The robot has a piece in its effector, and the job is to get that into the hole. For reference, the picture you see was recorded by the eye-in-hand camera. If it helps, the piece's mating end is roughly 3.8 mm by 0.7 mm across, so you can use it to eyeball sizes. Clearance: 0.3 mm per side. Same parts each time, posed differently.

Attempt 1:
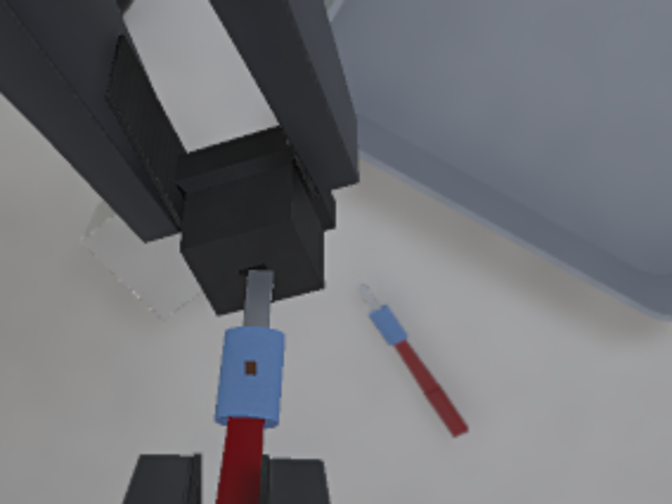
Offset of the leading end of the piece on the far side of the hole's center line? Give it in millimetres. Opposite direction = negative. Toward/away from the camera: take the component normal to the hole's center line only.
-0.4

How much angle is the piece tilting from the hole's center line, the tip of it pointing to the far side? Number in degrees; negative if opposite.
-4

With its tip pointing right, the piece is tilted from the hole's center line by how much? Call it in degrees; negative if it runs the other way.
+2

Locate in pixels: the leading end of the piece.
(261, 272)

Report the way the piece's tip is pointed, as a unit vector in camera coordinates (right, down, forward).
[0.07, -0.73, 0.68]

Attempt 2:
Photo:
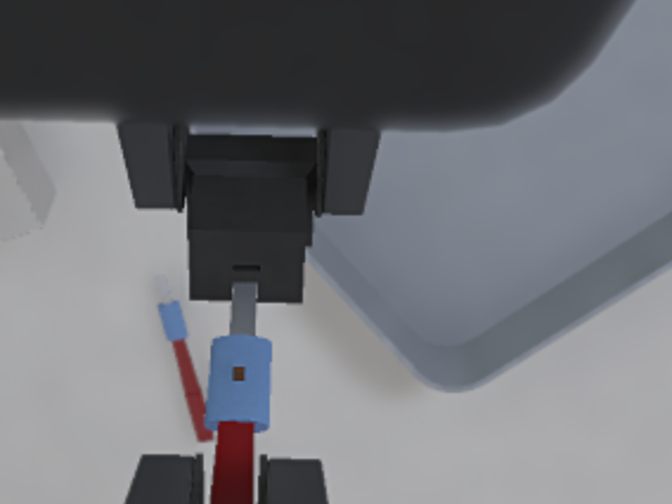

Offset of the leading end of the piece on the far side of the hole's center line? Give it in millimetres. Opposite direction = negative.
0.0

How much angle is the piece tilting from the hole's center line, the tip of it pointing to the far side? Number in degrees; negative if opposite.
0

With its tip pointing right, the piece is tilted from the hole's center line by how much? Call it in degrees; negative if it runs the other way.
0

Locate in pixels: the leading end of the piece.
(245, 284)

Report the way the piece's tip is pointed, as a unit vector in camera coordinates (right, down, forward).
[0.03, -0.69, 0.73]

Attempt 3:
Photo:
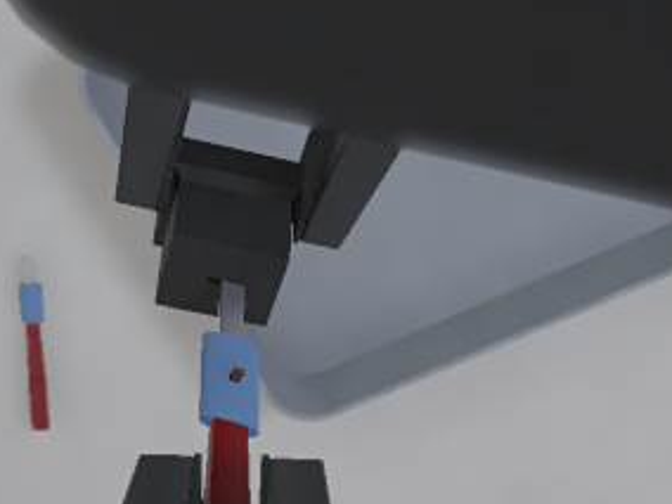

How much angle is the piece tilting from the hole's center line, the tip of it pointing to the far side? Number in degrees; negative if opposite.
0

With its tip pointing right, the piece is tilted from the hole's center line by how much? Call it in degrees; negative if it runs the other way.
-2

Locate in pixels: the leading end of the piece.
(232, 284)

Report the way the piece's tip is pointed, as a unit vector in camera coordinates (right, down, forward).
[0.00, -0.69, 0.73]

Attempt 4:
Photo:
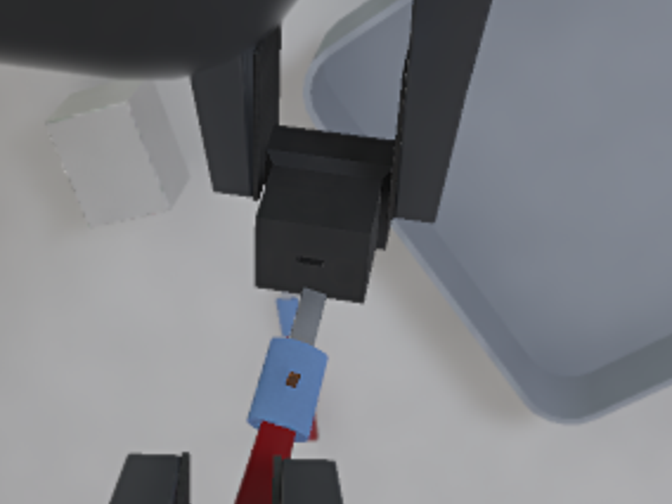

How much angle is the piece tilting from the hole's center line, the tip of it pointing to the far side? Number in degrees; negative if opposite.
+1

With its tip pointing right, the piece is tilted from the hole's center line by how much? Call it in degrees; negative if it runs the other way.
0

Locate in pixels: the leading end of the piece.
(314, 292)

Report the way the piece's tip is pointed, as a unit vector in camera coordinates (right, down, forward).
[0.21, -0.66, 0.72]

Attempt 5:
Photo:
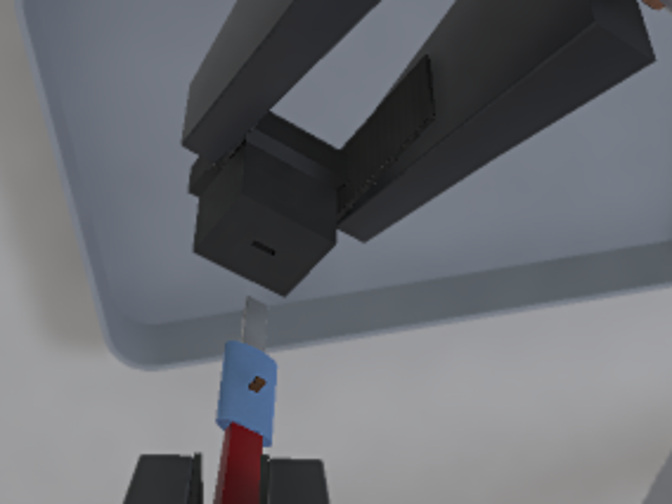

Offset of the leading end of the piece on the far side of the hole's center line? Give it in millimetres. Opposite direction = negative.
+1.3

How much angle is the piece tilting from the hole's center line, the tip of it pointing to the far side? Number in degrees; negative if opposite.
+6

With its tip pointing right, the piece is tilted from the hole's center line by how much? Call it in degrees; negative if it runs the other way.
+1

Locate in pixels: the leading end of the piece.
(256, 301)

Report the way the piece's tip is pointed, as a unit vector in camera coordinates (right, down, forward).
[0.06, -0.63, 0.78]

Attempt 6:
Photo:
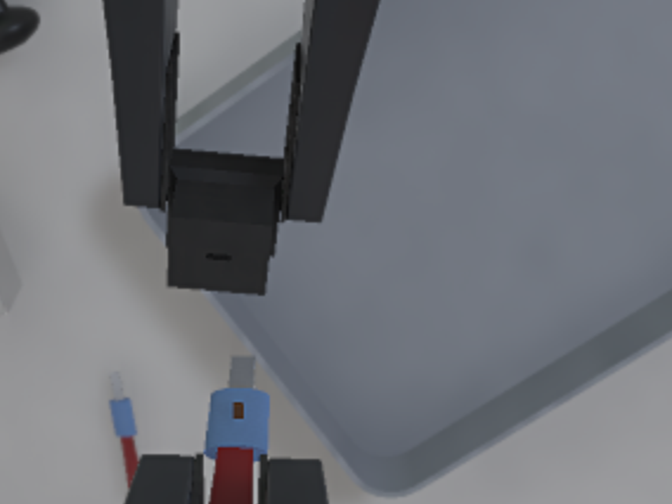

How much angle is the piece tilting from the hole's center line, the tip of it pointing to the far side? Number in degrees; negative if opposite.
+10

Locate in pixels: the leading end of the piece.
(243, 357)

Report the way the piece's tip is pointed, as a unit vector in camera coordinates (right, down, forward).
[0.02, -0.42, 0.91]

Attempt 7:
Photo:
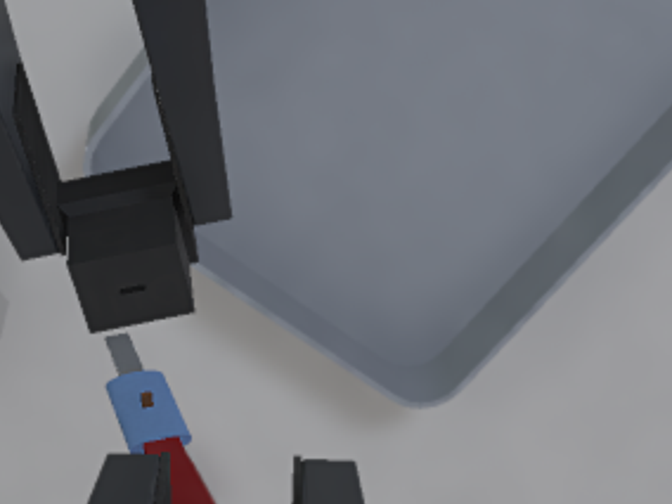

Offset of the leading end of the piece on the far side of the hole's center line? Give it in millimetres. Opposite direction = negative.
-0.3

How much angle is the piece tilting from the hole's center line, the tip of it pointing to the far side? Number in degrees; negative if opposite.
+7

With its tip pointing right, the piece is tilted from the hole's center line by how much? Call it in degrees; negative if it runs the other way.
-11

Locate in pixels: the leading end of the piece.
(116, 336)

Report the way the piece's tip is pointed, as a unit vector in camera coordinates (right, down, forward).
[-0.31, -0.50, 0.81]

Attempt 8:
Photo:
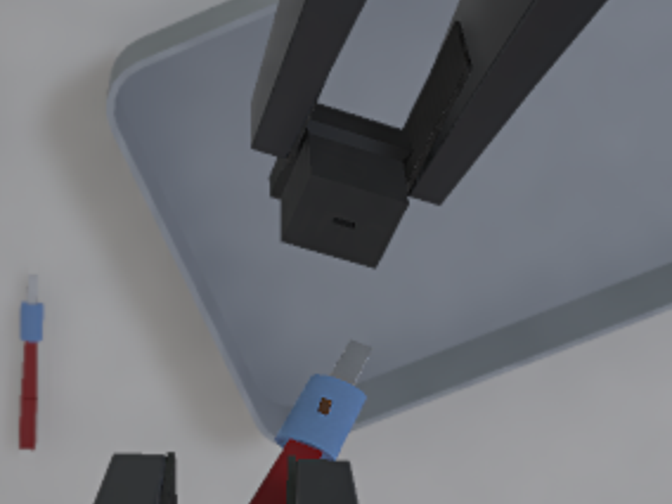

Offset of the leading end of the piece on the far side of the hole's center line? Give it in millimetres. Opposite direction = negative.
+3.0

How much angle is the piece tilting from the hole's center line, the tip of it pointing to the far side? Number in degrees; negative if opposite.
+10

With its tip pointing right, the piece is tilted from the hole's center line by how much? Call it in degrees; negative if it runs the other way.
+19

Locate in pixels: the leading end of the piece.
(360, 345)

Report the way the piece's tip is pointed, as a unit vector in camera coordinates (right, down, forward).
[0.33, -0.47, 0.82]
